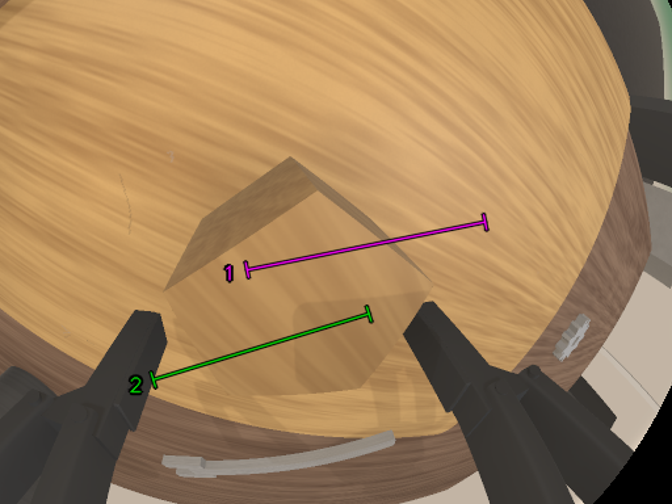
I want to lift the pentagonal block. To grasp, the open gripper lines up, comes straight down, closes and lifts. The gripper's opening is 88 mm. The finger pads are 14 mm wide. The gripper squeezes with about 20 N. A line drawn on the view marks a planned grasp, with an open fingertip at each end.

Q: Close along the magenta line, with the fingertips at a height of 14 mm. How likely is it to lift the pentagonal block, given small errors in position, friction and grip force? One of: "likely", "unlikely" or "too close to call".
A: unlikely
